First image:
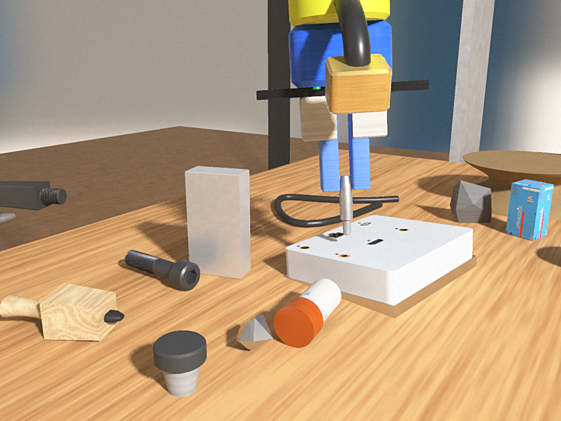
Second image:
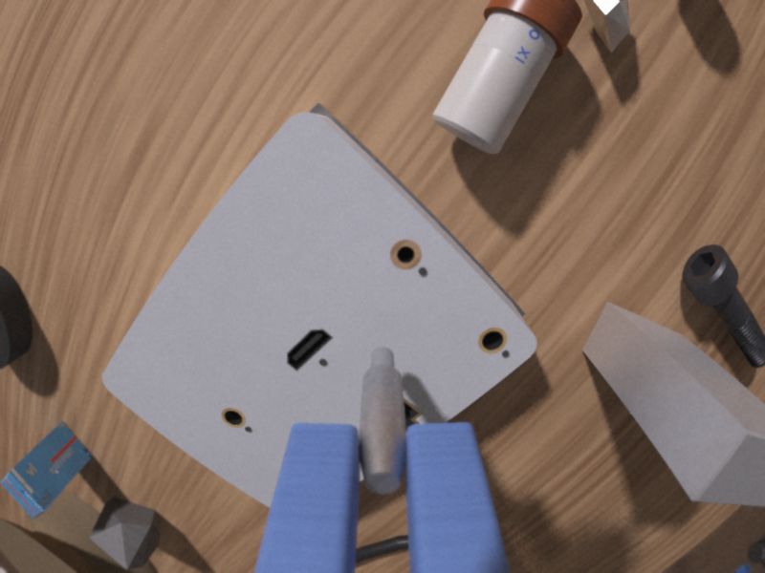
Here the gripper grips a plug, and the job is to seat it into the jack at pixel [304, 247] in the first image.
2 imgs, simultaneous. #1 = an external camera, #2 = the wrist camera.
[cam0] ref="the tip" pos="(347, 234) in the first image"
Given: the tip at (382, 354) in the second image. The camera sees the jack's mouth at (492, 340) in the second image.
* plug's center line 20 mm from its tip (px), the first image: (346, 205)
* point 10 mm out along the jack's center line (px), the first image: (304, 233)
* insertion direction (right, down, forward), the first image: [0.06, 0.97, 0.22]
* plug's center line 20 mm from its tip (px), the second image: (382, 406)
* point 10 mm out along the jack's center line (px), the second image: (502, 360)
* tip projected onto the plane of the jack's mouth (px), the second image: (382, 340)
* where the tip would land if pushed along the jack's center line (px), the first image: (347, 245)

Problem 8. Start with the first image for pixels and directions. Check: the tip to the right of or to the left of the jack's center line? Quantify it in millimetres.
29 mm right

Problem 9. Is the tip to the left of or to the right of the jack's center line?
right

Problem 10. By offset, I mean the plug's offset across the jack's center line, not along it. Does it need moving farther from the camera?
No.

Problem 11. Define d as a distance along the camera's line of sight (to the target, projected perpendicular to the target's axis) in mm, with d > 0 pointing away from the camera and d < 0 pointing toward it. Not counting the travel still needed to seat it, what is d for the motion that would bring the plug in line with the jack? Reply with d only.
-2
